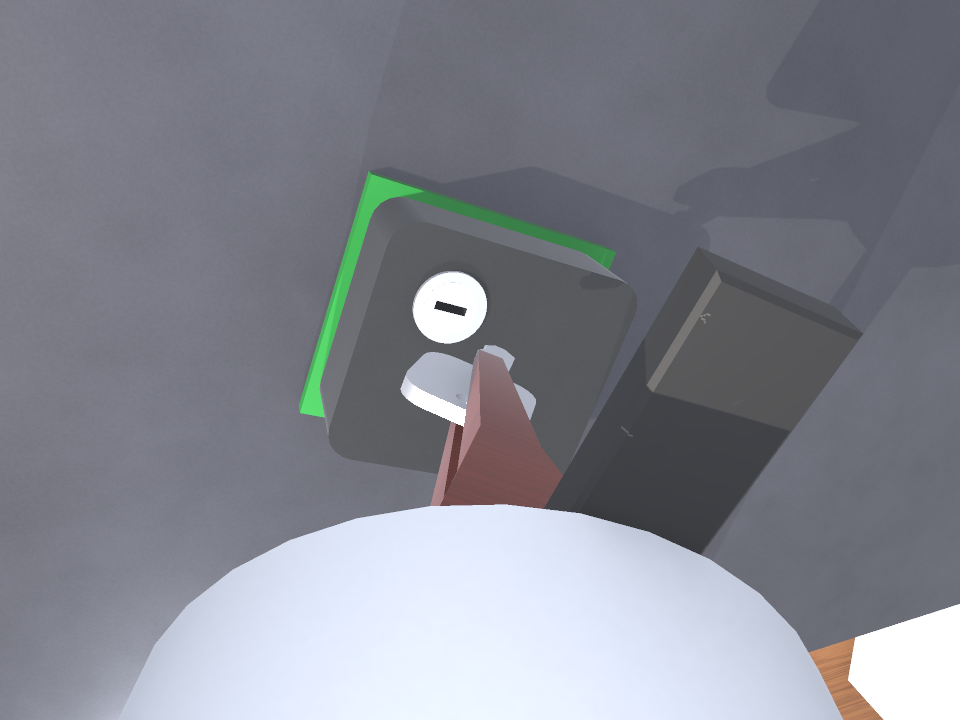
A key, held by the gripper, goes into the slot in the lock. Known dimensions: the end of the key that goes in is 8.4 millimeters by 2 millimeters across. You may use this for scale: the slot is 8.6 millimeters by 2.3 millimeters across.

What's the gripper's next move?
Swing the key's tail end 26 degrees to the right and 9 degrees toward the bottom of the picture, pivoting on its leading end. Shift the key 5.0 mm to the left and 1.5 mm toward the top of the picture. Then push it straight in.

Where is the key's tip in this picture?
(498, 351)

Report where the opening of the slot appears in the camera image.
(450, 308)

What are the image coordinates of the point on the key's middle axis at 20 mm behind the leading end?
(483, 375)

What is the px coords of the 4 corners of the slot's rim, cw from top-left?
(436, 300), (467, 308), (464, 316), (433, 308)

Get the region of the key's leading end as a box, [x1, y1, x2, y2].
[491, 345, 505, 357]

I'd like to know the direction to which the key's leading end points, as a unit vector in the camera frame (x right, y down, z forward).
[0.18, -0.26, 0.95]

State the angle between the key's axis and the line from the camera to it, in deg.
17

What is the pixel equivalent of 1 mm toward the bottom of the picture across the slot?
3.6

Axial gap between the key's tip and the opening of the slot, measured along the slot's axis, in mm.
26.4 mm

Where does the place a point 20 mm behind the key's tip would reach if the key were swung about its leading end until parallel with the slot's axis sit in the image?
(526, 389)

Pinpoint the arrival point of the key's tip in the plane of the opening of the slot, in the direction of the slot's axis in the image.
(469, 311)

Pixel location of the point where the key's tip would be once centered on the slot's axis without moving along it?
(477, 347)

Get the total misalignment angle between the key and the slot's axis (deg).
28
